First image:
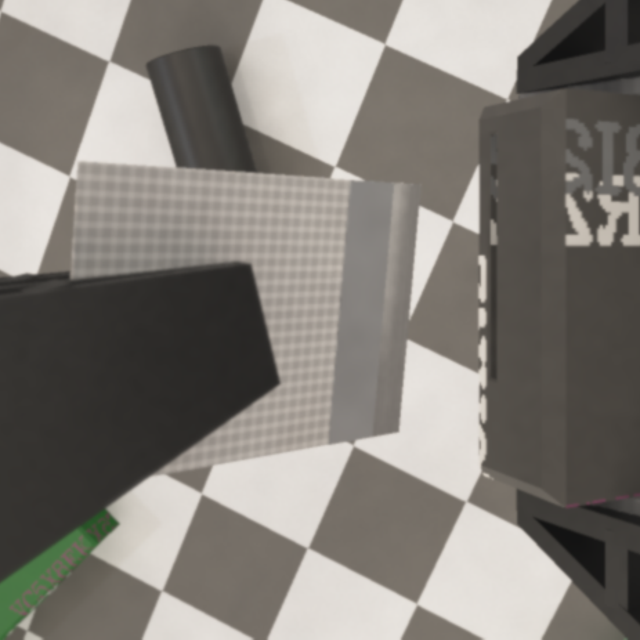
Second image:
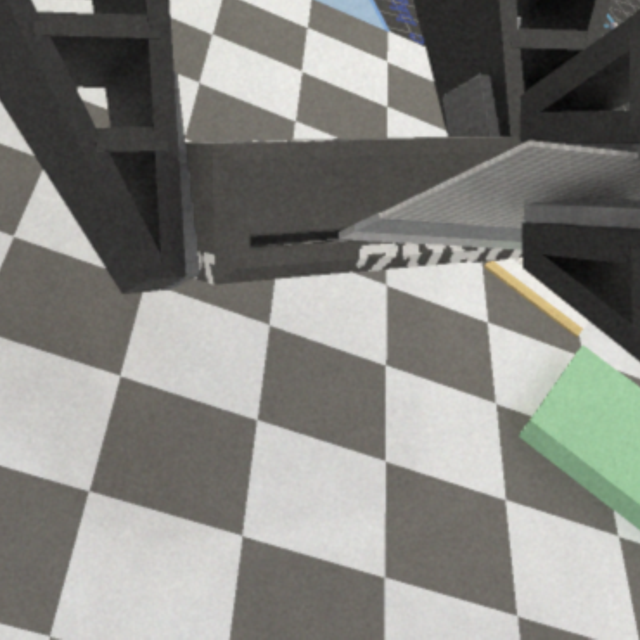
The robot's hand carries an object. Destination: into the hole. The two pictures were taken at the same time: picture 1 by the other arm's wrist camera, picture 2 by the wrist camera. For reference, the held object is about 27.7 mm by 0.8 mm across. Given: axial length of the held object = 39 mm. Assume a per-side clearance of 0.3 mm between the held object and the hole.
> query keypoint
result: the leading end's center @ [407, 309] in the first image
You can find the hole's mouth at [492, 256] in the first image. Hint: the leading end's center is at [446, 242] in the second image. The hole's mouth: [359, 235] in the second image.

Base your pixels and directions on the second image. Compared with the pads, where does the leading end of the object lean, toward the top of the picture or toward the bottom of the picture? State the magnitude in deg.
16° down

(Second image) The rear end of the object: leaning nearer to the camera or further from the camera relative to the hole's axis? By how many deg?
4° nearer

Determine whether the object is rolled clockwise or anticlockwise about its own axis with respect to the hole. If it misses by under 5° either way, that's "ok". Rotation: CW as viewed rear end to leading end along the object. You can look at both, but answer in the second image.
clockwise

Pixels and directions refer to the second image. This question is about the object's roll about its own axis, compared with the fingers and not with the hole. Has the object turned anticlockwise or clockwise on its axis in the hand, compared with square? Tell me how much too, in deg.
7° clockwise

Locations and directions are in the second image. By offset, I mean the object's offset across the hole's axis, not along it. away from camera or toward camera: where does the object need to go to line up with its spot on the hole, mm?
toward camera, 5.8 mm

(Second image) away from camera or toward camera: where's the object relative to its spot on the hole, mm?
away from camera, 5.8 mm

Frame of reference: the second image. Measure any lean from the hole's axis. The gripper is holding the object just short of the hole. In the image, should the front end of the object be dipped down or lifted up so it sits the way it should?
up
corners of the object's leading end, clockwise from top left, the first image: [416, 187], [421, 188], [399, 429], [394, 427]
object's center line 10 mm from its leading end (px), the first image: [337, 313]
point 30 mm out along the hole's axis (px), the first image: [240, 258]
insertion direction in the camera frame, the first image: [0.87, 0.00, 0.49]
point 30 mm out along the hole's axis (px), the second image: [497, 256]
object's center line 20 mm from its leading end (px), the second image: [541, 203]
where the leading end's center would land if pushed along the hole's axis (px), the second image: [400, 235]
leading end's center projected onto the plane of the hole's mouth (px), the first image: [490, 306]

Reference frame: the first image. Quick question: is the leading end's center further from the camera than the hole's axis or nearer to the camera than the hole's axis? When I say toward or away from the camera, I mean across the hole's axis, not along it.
further

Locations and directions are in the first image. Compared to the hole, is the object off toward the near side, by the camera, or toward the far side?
Toward the far side, 0.7 mm.

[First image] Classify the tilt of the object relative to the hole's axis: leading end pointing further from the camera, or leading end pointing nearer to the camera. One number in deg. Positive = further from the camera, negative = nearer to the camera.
16

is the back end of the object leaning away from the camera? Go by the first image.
no
